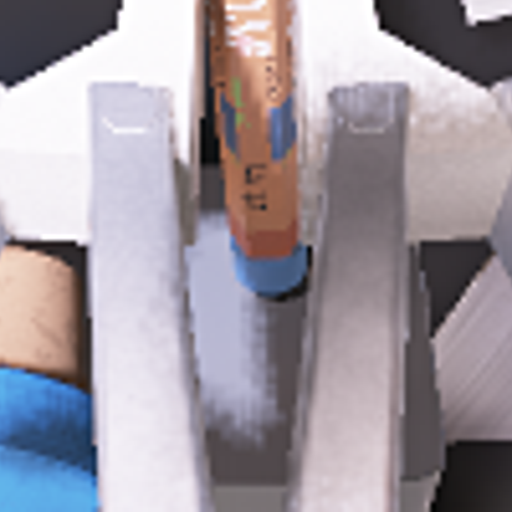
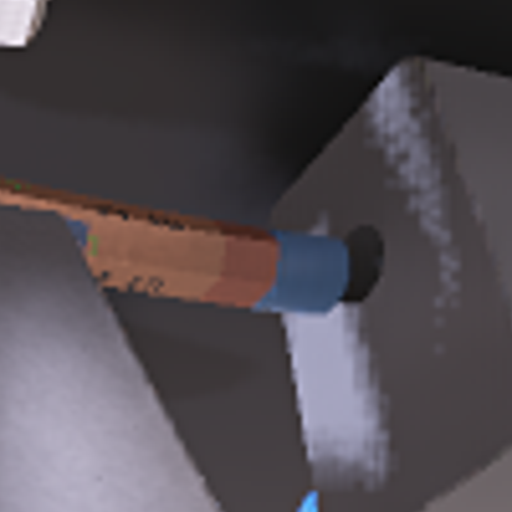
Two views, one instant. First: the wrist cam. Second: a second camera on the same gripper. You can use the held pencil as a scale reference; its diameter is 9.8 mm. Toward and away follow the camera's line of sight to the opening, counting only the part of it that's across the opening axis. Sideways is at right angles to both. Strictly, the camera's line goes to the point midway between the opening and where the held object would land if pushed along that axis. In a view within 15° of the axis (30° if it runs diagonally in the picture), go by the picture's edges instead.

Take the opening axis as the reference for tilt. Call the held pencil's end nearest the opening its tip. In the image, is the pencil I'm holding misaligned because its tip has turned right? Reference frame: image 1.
Yes

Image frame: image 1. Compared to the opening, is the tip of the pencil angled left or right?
Right.

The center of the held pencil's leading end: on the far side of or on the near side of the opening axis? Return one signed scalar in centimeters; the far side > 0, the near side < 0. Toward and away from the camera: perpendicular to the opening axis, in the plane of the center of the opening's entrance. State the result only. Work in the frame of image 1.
-0.14
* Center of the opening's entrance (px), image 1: [280, 272]
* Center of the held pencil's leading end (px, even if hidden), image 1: [270, 269]
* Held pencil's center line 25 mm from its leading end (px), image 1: [263, 174]
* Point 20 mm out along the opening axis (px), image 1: [283, 199]
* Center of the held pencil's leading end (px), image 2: [332, 277]
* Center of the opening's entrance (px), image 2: [357, 265]
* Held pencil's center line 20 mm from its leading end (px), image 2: [185, 256]
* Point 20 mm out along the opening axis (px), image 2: [218, 241]
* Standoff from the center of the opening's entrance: 0.30 cm
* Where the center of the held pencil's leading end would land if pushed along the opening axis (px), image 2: [352, 280]
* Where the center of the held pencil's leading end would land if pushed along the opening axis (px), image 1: [270, 279]
